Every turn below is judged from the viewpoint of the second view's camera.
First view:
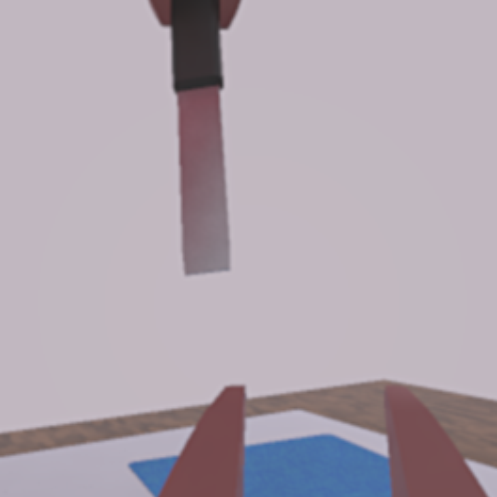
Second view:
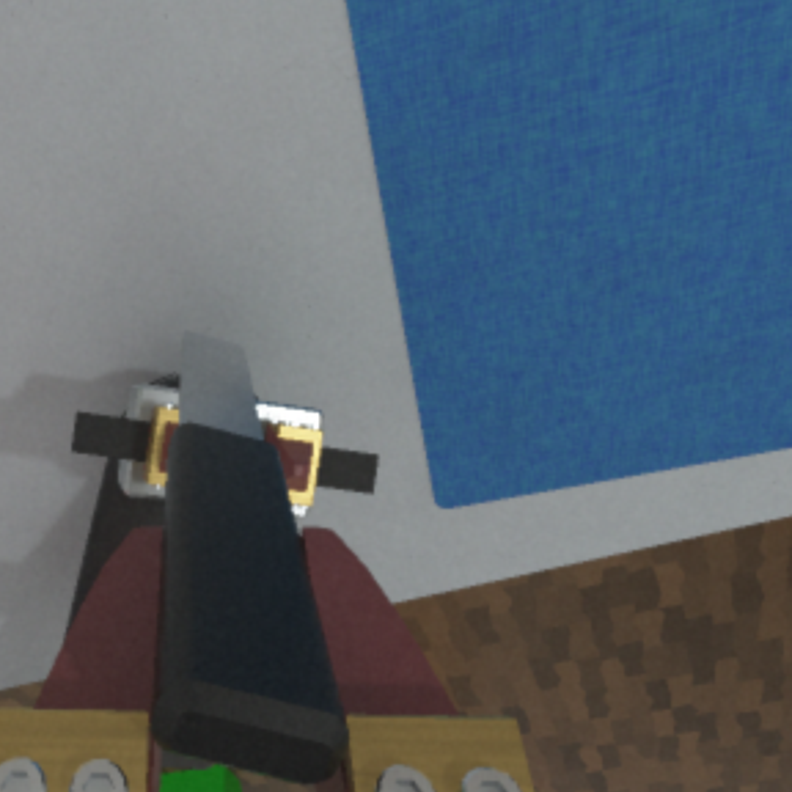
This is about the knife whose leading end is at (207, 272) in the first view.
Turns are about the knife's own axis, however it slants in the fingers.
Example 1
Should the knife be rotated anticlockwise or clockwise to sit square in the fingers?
Anticlockwise

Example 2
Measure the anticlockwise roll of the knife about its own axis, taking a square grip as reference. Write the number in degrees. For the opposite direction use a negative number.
-16

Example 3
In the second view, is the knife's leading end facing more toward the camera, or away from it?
Away
